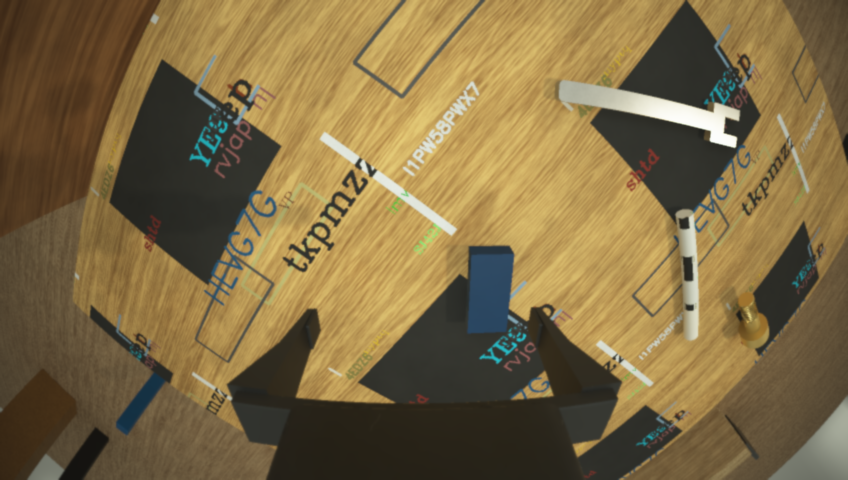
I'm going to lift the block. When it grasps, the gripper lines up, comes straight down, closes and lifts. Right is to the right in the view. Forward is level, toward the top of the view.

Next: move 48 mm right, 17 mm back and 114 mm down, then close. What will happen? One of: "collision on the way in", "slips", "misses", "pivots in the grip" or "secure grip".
secure grip
